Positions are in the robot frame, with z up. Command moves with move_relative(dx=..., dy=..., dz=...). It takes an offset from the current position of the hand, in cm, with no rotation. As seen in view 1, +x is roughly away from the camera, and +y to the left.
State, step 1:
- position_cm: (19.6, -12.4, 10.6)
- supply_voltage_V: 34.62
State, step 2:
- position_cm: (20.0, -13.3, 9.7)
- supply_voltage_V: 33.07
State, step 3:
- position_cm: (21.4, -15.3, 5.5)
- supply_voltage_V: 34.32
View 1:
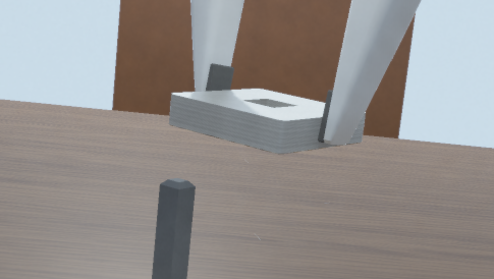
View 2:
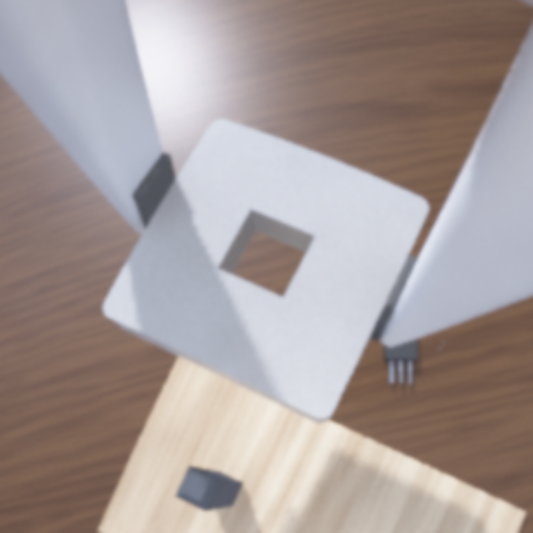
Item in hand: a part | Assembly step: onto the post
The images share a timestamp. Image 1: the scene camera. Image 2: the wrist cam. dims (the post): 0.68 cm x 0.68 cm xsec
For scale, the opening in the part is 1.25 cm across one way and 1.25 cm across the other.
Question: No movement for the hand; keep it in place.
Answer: move_relative(dx=0.0, dy=0.0, dz=0.0)
